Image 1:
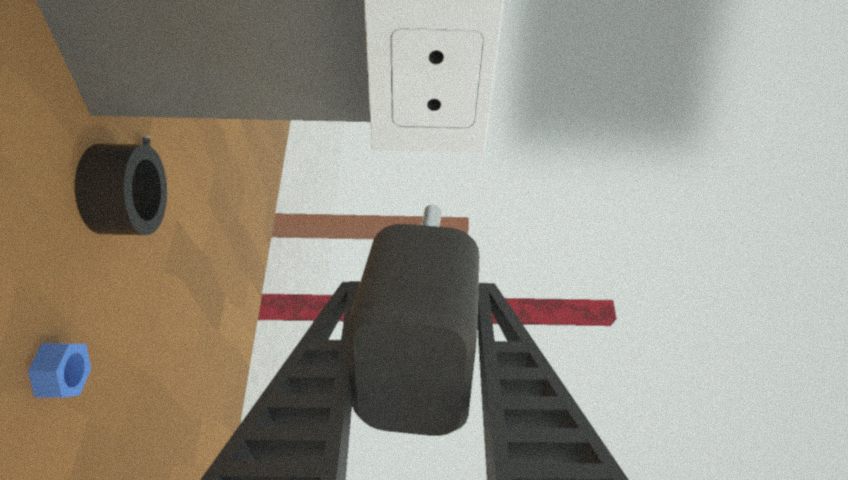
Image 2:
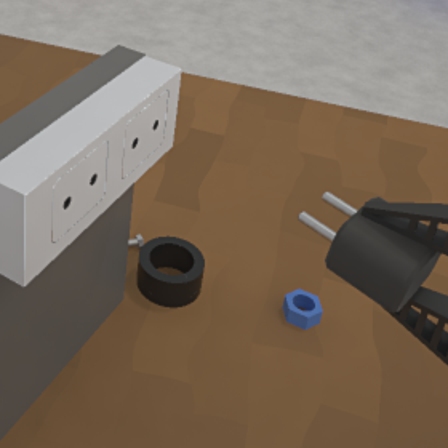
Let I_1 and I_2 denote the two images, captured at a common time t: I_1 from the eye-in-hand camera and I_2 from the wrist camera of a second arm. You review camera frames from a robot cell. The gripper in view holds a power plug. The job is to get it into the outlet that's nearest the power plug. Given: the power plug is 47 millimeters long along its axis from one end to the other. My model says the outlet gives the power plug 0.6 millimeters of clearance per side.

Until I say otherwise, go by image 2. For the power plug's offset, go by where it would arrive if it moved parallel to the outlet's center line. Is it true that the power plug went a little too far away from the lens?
Yes

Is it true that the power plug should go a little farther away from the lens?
No

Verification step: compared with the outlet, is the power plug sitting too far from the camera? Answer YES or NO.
YES

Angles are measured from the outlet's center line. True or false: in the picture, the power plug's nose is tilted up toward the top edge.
True

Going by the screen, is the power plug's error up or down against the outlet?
The error is down on the screen.

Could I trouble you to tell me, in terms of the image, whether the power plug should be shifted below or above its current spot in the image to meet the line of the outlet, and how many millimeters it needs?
Above, 2 mm

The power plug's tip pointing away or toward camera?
away

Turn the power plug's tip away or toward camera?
toward
